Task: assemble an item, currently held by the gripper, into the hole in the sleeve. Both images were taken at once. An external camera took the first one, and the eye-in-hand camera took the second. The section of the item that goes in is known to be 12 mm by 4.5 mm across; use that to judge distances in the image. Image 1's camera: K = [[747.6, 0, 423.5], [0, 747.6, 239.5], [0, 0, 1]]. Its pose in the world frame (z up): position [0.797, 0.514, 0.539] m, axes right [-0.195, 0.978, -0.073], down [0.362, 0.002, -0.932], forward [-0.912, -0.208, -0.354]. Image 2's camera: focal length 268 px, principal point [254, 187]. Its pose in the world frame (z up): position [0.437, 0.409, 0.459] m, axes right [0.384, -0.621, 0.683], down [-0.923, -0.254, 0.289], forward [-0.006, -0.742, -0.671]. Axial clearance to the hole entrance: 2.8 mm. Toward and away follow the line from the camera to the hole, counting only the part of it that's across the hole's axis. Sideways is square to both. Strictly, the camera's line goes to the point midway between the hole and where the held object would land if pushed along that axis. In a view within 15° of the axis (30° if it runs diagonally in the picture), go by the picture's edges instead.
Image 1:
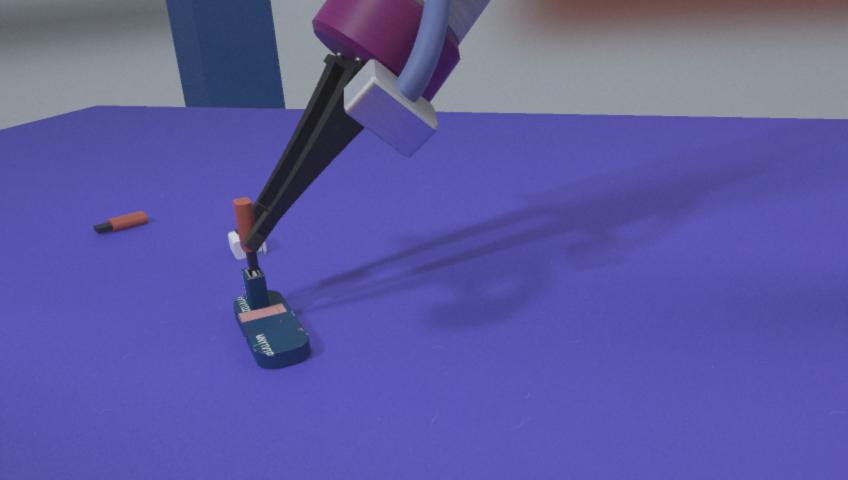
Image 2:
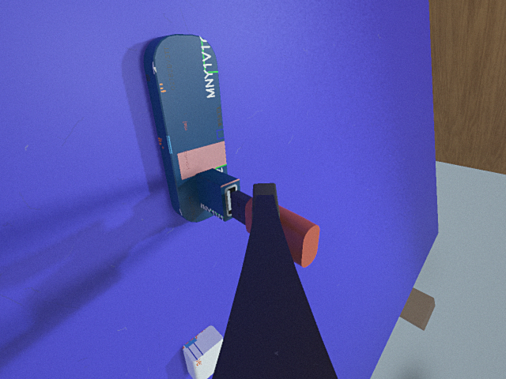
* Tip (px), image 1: [253, 267]
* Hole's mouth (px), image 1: [253, 272]
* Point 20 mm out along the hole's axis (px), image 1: [247, 240]
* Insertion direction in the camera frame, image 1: [0.07, 0.93, 0.35]
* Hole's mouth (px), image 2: [231, 200]
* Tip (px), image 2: [234, 203]
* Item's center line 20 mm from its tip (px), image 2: [267, 222]
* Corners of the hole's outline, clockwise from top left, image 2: [226, 189], [235, 186], [237, 210], [228, 214]
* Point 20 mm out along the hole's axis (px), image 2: [263, 217]
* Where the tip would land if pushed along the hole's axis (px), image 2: [230, 201]
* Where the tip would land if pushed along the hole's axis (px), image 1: [254, 272]
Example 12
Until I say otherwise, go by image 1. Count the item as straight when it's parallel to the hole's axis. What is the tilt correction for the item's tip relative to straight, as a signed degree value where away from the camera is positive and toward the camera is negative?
+2°
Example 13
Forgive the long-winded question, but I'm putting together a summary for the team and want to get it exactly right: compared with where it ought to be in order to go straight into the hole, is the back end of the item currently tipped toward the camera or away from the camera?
Away
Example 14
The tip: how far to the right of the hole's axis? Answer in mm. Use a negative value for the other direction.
1
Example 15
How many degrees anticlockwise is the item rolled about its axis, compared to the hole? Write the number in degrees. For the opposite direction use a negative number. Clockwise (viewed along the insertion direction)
0
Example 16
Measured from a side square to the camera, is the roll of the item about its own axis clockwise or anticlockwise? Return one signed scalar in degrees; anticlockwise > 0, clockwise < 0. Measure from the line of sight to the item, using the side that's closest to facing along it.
8
